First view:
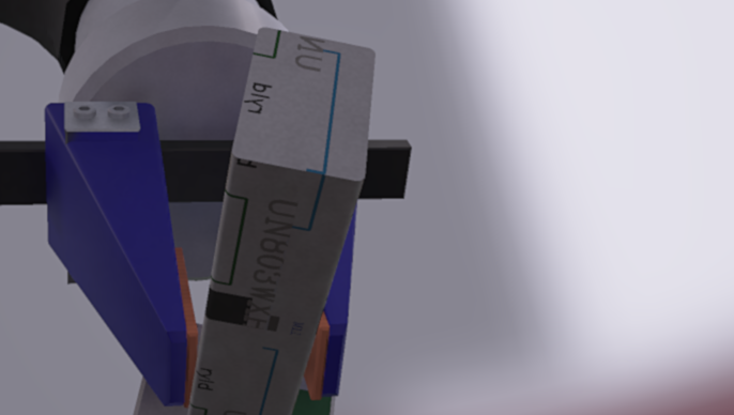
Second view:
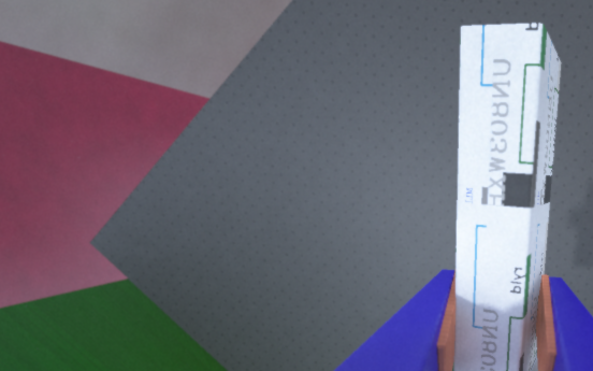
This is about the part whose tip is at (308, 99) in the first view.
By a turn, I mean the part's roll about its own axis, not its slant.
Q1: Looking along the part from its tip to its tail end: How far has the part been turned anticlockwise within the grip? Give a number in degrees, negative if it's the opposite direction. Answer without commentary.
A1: -15

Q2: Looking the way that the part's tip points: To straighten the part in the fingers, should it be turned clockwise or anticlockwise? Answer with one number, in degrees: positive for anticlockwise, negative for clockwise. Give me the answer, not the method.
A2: -15

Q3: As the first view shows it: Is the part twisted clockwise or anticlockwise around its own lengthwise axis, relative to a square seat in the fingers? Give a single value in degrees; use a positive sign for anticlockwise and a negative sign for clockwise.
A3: -15
